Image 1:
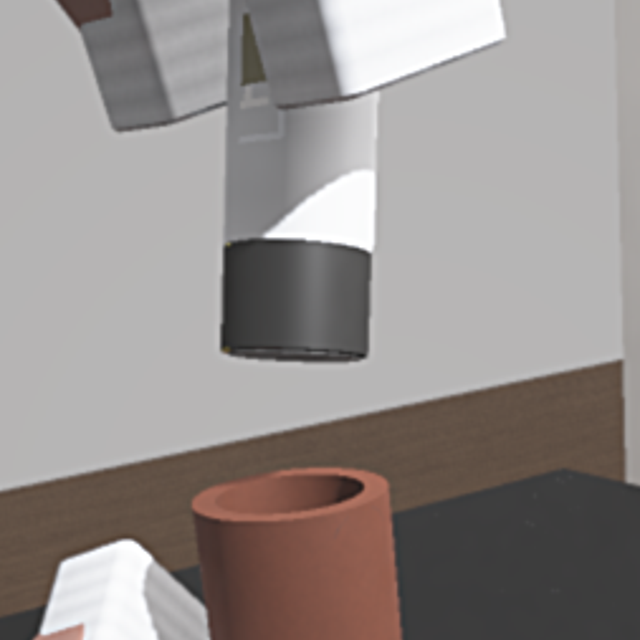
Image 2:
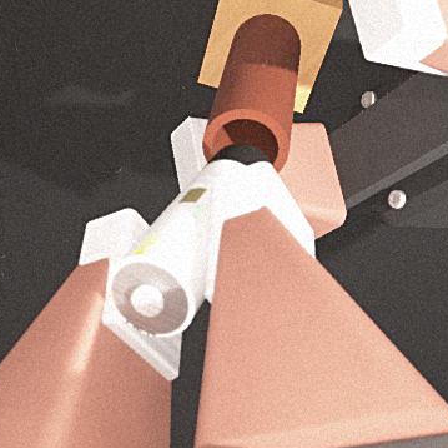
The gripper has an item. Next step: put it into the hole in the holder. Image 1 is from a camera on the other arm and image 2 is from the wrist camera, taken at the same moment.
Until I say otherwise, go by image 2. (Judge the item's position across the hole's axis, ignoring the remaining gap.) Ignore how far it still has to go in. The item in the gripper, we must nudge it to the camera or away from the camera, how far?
Away from the camera, 1.8 mm.
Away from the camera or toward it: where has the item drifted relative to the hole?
Toward it
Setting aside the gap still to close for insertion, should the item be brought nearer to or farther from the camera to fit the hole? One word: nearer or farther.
farther
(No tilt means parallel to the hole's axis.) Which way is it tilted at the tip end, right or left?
right
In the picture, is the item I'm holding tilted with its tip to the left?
No
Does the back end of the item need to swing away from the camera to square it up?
Yes
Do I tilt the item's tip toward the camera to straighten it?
Yes.
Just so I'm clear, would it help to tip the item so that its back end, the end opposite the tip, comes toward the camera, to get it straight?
No
